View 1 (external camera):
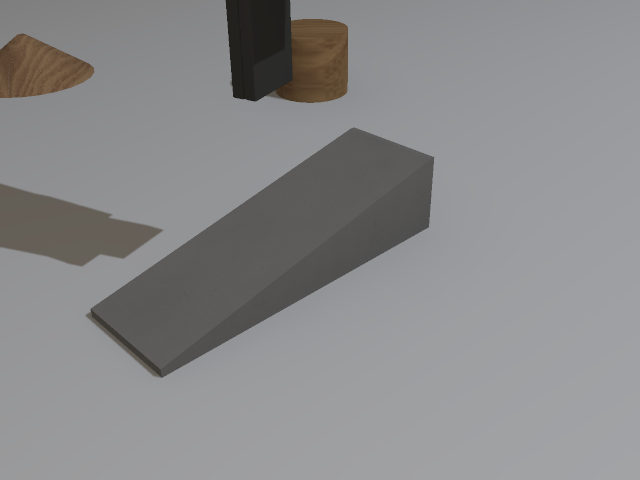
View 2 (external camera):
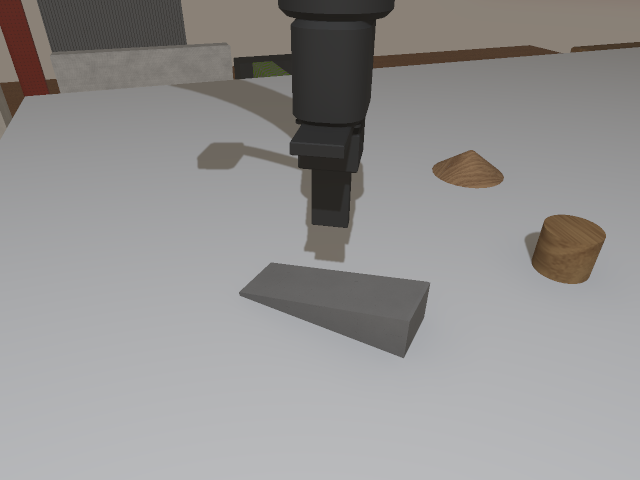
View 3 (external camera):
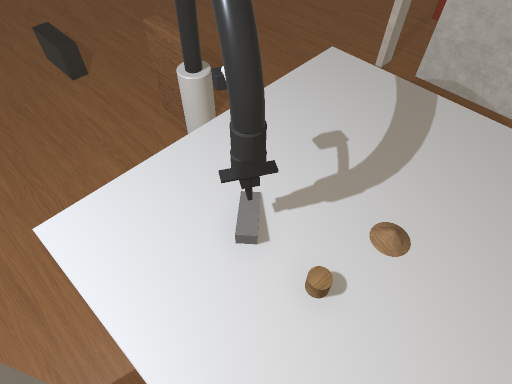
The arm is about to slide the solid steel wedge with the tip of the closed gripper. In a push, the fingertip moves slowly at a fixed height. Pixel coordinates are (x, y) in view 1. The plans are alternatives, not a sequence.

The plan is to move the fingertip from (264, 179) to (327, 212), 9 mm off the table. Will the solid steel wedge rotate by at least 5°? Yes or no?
Yes

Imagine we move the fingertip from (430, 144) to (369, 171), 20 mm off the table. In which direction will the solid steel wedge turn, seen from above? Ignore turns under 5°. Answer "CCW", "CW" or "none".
none

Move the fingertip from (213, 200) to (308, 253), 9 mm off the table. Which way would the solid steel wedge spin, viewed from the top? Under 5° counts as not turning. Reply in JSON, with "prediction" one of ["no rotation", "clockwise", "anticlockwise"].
{"prediction": "anticlockwise"}

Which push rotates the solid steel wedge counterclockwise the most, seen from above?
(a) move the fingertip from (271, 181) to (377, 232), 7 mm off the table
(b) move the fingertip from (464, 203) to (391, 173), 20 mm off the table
(b)

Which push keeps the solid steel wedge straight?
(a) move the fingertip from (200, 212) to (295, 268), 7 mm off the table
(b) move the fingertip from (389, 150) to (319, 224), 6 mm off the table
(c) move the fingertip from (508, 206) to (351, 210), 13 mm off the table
(b)

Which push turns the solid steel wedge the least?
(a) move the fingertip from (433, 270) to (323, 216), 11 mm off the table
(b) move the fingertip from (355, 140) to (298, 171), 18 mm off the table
(b)
